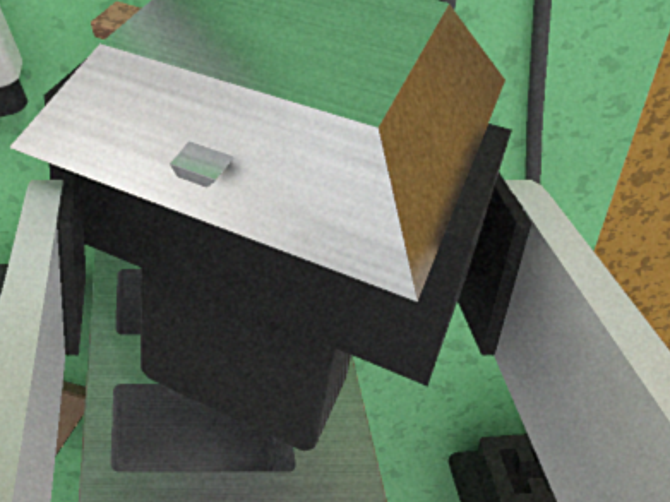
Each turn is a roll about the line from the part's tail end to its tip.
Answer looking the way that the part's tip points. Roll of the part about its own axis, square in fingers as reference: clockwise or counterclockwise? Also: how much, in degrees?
29° clockwise
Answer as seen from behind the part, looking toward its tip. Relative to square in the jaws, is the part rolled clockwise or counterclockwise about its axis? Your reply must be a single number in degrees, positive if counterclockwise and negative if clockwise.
-29
